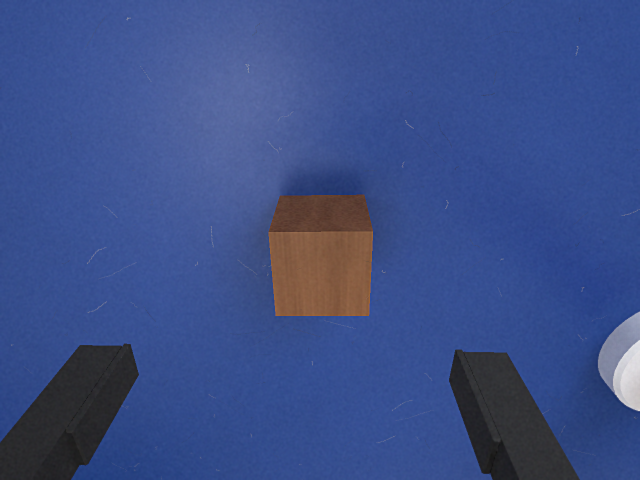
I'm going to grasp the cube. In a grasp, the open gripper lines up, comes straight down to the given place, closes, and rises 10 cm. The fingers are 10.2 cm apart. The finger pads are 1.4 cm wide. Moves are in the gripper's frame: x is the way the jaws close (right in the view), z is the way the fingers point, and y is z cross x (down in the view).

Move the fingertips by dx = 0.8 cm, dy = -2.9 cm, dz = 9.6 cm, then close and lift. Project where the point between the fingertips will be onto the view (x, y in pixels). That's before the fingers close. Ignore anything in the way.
(321, 181)

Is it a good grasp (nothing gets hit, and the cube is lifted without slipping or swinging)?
No.

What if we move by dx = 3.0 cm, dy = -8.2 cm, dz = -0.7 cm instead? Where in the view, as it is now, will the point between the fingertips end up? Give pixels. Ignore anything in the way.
(420, 98)

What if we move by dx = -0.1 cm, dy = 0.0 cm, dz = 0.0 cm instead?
(290, 361)
